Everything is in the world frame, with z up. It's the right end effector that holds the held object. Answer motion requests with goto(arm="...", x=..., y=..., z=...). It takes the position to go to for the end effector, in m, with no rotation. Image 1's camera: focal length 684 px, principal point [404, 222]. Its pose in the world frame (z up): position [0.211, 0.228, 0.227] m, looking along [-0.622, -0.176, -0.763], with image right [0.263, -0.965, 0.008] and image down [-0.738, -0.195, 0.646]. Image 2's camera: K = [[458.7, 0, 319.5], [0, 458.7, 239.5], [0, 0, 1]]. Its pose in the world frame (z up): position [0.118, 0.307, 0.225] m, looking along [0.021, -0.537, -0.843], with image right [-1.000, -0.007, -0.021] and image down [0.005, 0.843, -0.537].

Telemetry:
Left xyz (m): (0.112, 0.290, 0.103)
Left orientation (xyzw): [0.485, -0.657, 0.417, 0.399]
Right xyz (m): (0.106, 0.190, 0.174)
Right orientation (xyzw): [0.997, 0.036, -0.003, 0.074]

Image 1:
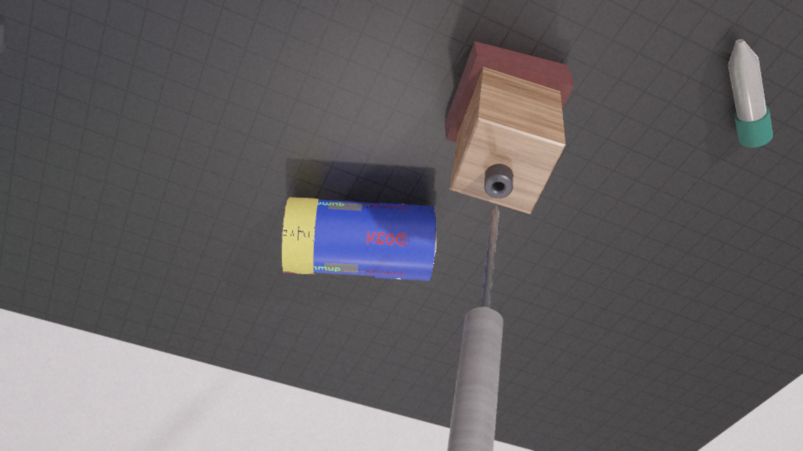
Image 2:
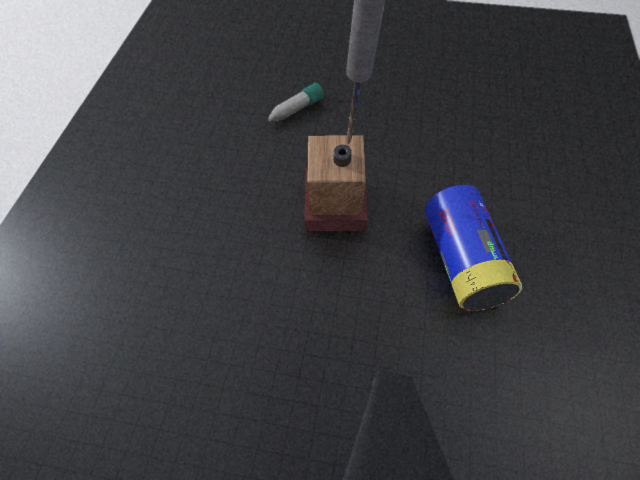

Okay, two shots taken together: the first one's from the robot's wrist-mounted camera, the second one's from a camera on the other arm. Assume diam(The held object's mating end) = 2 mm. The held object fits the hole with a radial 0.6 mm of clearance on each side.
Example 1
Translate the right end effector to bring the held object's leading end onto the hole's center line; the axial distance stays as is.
goto(arm="right", x=0.108, y=0.190, z=0.174)

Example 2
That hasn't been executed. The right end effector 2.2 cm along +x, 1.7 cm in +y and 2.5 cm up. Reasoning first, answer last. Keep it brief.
Now at (0.106, 0.190, 0.174)
Move by (0.022, 0.017, 0.025)
x: 0.106 + 0.022 = 0.128
y: 0.190 + 0.017 = 0.207
z: 0.174 + 0.025 = 0.199
=> goto(arm="right", x=0.128, y=0.207, z=0.199)
